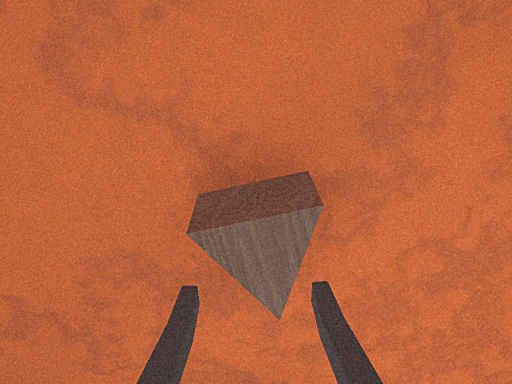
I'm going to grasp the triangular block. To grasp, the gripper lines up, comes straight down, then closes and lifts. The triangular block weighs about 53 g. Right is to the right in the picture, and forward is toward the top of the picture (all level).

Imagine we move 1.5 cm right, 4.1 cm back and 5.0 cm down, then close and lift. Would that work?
No.
